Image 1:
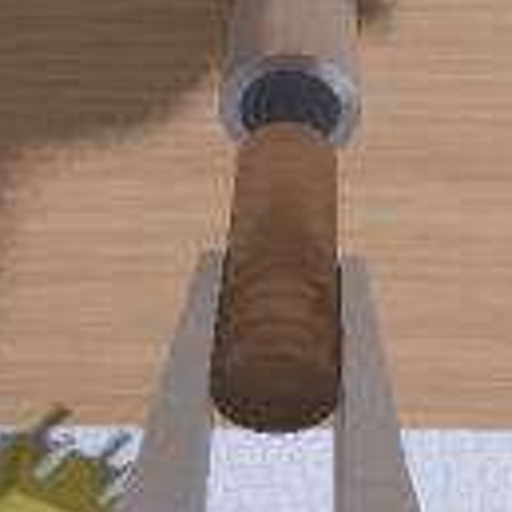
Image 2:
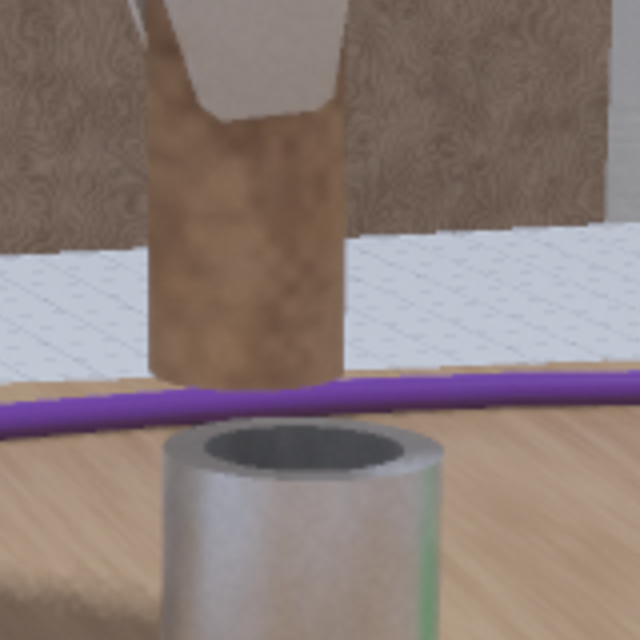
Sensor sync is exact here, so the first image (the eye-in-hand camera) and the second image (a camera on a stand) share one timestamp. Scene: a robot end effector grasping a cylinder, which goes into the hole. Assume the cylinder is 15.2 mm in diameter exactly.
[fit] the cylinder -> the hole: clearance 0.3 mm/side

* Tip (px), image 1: (286, 160)
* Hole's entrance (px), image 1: (289, 111)
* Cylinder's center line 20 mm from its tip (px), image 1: (282, 258)
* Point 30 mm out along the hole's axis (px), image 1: (282, 252)
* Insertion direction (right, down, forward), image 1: [0.00, -0.53, 0.85]
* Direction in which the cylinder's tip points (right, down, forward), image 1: [0.00, -0.55, 0.84]
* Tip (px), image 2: (246, 370)
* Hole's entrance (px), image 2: (304, 448)
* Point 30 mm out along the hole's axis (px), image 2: (310, 69)
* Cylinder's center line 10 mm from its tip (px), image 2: (246, 244)
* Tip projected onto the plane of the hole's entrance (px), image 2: (245, 449)
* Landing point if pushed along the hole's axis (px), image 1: (288, 134)

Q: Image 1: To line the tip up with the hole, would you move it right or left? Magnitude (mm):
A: 0.1 mm right

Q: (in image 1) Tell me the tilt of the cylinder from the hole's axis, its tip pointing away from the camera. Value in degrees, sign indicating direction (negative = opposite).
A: -1

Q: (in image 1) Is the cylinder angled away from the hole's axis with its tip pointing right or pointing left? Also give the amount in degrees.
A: 0°

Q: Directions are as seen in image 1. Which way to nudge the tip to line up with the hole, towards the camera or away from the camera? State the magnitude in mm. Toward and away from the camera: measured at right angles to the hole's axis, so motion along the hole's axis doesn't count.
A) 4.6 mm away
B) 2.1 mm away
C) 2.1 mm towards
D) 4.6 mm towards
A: D

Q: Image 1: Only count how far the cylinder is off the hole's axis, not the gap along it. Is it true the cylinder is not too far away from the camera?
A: No

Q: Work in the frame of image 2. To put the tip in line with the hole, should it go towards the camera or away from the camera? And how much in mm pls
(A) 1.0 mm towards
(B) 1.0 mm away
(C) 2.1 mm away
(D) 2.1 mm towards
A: B

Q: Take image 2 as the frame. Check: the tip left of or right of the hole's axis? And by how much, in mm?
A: 4.5 mm left

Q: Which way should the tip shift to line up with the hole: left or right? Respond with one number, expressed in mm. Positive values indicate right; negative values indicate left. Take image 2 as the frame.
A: +4.5
